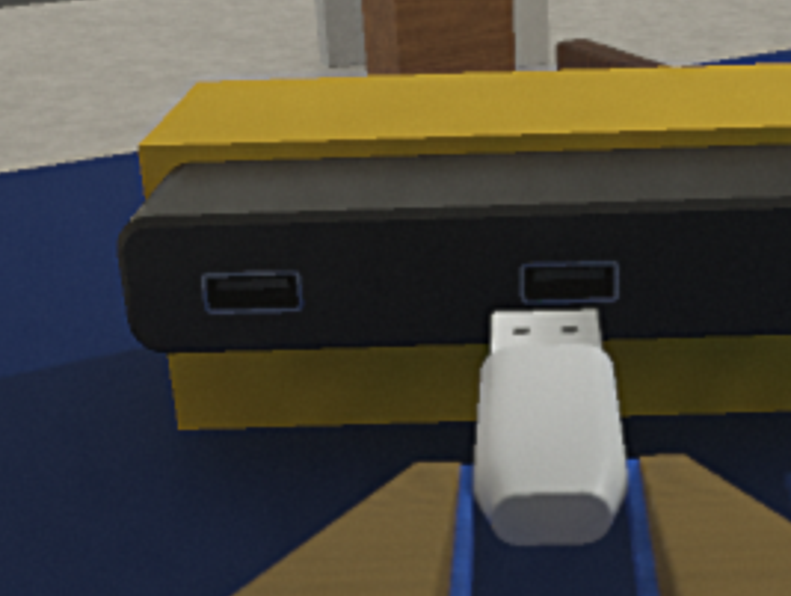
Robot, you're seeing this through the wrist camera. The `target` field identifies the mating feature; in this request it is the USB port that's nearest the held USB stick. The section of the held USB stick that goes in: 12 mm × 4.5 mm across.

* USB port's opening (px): (569, 282)
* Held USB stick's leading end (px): (545, 329)
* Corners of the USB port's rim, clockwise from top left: (523, 267), (615, 264), (615, 297), (524, 300)
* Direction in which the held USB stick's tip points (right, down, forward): [-0.01, -0.39, 0.92]
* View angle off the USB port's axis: 21°
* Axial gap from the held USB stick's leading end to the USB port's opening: 29.5 mm
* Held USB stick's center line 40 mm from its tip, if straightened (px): (551, 505)
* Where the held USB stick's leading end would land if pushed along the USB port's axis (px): (543, 242)
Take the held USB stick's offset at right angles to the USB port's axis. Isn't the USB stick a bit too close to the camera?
Yes
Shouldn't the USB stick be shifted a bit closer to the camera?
No
